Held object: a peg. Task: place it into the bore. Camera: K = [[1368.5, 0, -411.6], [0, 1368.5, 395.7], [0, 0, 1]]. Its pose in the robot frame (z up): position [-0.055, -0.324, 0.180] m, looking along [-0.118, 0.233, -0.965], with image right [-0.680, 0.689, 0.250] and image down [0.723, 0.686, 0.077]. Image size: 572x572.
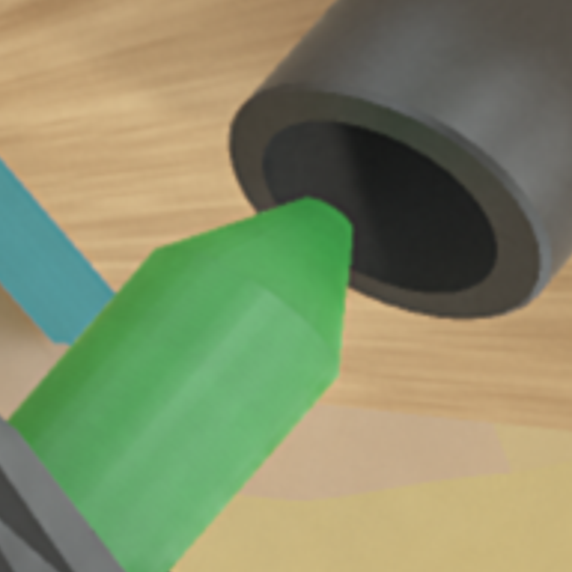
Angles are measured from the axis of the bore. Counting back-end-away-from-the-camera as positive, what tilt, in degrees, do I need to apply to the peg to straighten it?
-9 degrees

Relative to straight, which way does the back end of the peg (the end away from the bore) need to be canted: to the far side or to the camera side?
Camera side

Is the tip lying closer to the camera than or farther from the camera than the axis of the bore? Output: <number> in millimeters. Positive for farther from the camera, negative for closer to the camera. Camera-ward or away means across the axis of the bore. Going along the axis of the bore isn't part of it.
-1.2

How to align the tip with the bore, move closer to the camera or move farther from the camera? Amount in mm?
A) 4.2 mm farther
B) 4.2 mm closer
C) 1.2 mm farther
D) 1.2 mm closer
C

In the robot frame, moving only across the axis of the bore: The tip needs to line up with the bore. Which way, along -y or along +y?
+y

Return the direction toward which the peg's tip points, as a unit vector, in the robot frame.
[-0.99, -0.09, 0.13]

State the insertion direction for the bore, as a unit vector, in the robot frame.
[-1.00, 0.00, 0.00]

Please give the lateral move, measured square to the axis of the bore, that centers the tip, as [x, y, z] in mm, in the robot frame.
[0.0, 2.3, 0.0]
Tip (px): [325, 217]
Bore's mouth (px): [373, 209]
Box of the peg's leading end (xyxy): [300, 198, 352, 235]
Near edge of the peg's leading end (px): [333, 208]
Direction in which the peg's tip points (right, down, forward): [0.65, -0.76, -0.03]
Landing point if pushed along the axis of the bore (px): [354, 184]
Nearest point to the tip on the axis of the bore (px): [345, 241]
